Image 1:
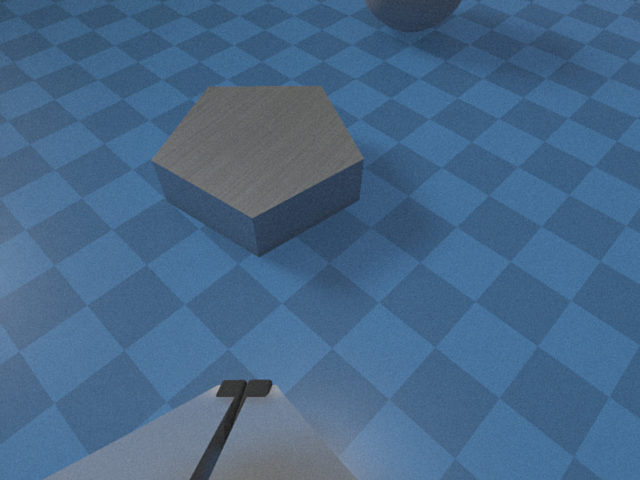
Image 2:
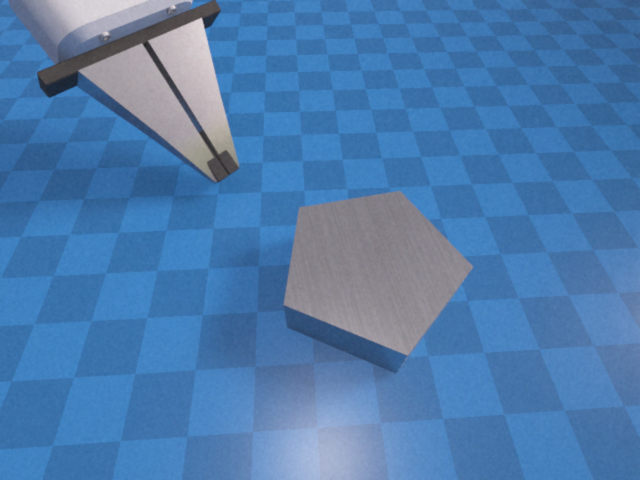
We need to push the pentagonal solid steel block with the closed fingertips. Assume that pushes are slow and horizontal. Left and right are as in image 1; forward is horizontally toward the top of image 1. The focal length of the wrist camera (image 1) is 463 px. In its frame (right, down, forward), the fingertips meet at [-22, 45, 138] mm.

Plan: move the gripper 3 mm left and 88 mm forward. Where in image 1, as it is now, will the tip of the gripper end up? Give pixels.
[259, 181]

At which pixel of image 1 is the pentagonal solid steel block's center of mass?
[262, 158]

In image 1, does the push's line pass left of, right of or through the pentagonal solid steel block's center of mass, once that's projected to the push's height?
Through it

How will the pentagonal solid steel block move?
It slides along with almost no turn.

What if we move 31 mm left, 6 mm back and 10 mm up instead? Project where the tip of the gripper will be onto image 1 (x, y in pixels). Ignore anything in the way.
[126, 399]
